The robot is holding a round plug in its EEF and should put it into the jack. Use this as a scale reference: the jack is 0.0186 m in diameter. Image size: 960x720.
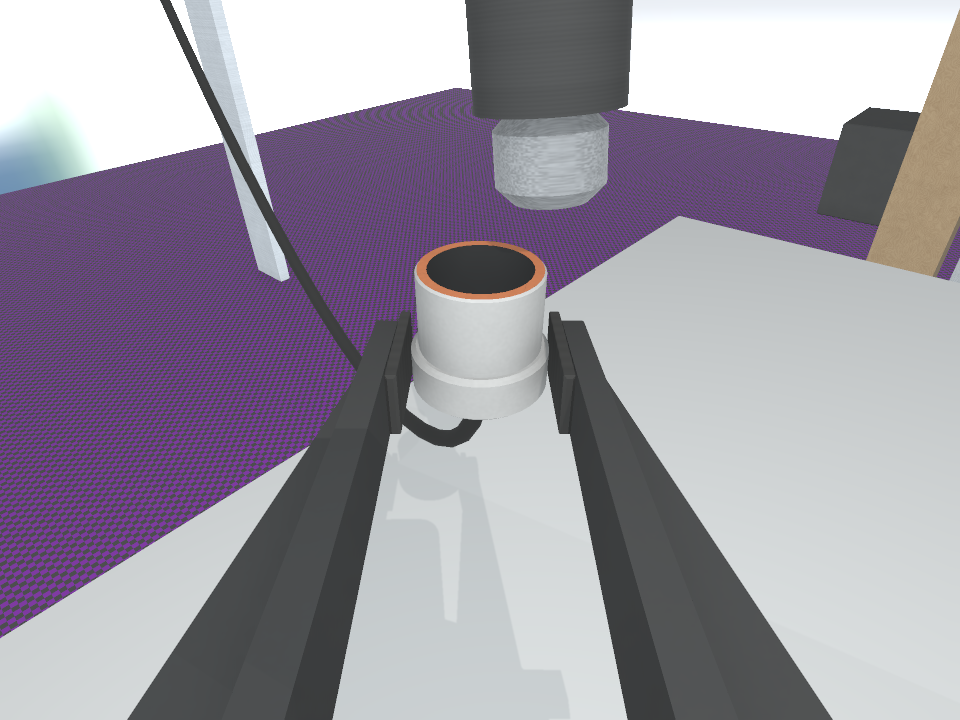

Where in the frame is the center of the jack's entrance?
(480, 267)
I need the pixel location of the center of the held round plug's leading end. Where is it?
(550, 199)
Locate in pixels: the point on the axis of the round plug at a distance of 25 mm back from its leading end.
(548, 26)
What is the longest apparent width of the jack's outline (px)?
109 px
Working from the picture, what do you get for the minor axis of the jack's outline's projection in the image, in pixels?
49 px
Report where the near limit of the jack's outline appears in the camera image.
(476, 294)
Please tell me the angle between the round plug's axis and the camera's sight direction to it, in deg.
76 degrees
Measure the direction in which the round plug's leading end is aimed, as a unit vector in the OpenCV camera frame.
[0.07, 0.87, 0.48]
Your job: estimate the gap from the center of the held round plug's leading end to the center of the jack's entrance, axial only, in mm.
10.6 mm
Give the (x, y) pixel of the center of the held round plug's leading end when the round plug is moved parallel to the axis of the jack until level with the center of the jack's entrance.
(546, 258)
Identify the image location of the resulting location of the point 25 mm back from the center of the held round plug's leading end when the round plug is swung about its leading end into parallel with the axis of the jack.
(564, 27)
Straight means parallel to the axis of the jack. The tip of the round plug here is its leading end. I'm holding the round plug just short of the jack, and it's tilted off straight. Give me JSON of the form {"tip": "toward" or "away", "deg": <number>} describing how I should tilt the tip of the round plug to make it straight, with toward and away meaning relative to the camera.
{"tip": "away", "deg": 7}
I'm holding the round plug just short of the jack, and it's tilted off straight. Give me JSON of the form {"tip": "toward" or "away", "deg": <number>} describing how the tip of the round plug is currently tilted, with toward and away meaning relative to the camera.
{"tip": "toward", "deg": 7}
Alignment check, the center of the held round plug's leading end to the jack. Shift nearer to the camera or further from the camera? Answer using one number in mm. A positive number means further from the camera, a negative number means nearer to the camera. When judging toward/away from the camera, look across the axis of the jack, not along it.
-4.7
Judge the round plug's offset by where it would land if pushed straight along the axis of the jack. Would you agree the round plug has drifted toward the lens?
No
